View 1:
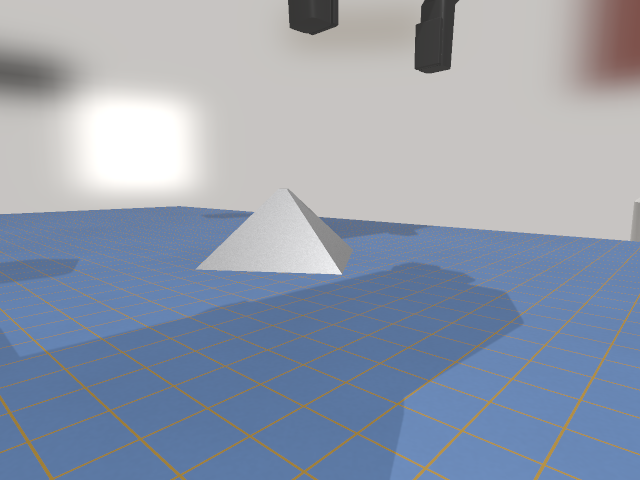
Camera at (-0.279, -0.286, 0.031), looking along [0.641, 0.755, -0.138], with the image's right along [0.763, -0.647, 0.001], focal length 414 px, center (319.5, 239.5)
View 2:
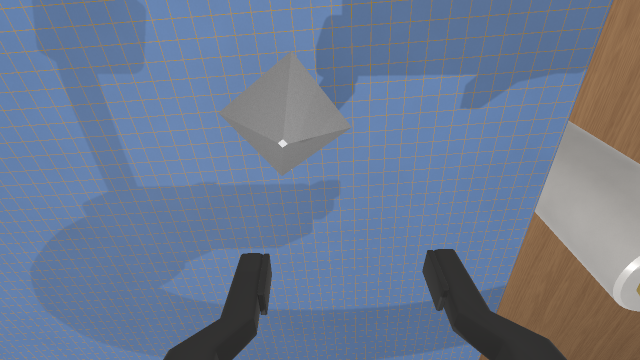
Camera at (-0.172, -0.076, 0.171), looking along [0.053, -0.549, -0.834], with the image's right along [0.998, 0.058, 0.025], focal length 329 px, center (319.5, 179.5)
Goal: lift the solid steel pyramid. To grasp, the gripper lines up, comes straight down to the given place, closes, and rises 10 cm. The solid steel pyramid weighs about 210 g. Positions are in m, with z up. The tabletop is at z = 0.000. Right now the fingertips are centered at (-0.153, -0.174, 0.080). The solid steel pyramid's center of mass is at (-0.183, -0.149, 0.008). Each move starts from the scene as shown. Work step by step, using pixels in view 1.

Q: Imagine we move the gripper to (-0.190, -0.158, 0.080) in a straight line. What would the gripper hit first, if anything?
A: Path of the gripper's tip: (382, 51) to (278, 40)
Height above the table: 0.080 m to 0.080 m
Nothing is in the way.
Answer: Nothing

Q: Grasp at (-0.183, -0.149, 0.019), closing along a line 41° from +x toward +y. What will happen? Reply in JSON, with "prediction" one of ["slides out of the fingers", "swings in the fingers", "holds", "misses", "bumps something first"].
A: Open fingertips: (260, 218) and (298, 207)
Their height above the table: 0.019 m
Way in: clear.
The fingers overlap it by 0.009 m from their tips.
They meet a corner or a slope.
That's too steep for friction to hold.
Answer: {"prediction": "slides out of the fingers"}

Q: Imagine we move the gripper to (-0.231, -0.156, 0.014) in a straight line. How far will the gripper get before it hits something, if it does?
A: Path of the gripper's tip: (382, 51) to (170, 234)
Height above the table: 0.080 m to 0.014 m
After 0.083 m, a finger hits the solid steel pyramid at (286, 189).
Answer: About 0.083 m
